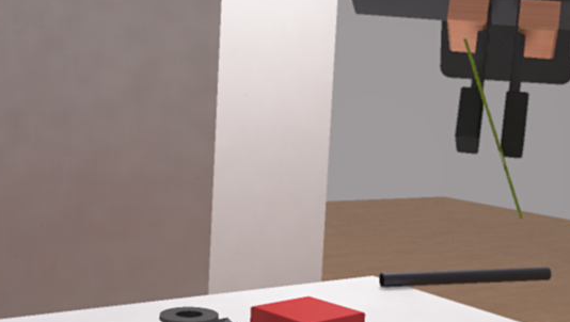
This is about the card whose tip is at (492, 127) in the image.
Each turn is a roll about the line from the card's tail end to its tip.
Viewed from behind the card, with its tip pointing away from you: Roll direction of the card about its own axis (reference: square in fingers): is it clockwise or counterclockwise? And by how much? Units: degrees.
clockwise, 23 deg

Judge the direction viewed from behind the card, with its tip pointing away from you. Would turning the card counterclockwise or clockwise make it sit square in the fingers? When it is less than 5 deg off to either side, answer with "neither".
counterclockwise

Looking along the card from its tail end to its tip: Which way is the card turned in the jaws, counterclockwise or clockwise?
clockwise
